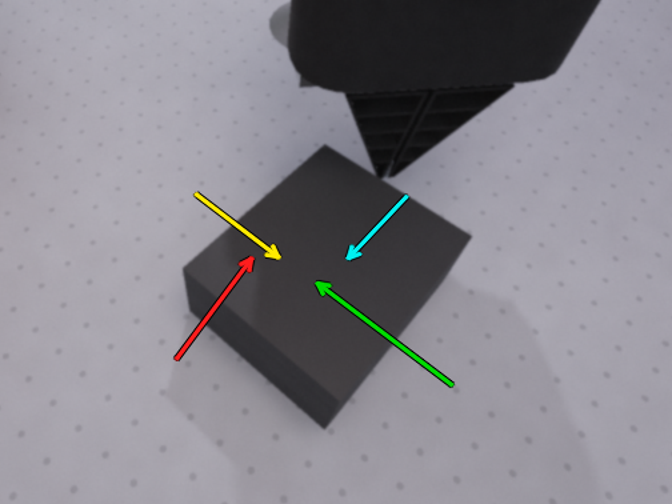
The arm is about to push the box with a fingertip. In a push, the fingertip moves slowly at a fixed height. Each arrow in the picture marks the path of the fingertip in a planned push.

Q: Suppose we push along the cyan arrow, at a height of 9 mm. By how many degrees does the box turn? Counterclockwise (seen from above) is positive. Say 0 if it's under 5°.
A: 0
